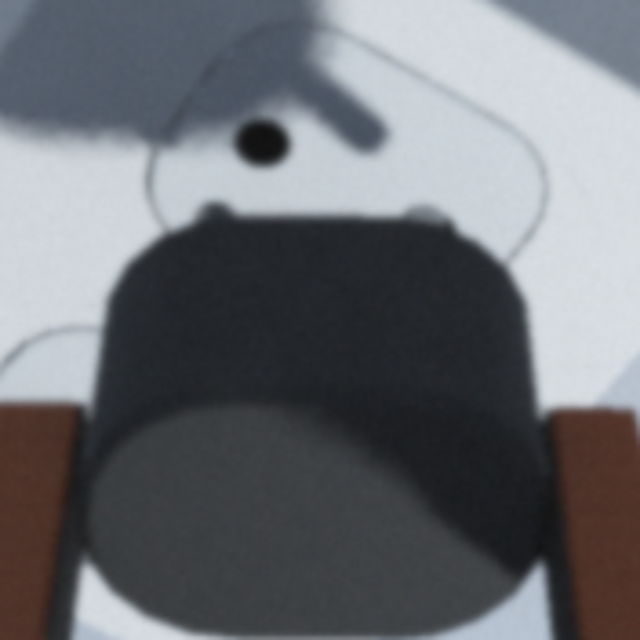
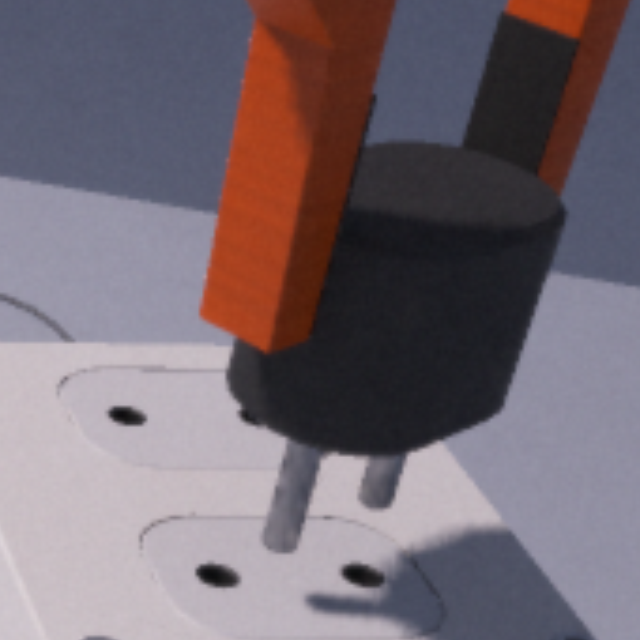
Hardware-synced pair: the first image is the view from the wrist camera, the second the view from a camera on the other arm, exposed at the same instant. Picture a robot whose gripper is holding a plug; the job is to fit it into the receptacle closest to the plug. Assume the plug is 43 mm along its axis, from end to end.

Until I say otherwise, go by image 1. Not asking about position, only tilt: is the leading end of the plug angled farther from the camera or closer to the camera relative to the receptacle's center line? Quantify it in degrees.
0°
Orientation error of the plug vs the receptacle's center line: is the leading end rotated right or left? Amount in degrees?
0°
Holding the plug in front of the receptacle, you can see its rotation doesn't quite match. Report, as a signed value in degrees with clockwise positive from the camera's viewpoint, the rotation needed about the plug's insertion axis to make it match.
+32 degrees
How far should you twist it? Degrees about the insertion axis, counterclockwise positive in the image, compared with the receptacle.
-32
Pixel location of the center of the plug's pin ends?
(319, 219)
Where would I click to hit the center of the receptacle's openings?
(347, 190)
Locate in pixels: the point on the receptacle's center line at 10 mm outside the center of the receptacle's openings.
(347, 249)
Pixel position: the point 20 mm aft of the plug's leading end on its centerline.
(317, 349)
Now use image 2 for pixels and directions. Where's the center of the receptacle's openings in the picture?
(290, 575)
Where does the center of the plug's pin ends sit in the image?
(326, 524)
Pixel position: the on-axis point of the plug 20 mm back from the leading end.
(369, 377)
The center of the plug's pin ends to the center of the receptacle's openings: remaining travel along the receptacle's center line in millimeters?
7.2 mm
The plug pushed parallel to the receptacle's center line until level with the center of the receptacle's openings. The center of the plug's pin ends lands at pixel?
(312, 574)
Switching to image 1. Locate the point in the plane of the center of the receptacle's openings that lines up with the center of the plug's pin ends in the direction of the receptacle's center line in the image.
(320, 177)
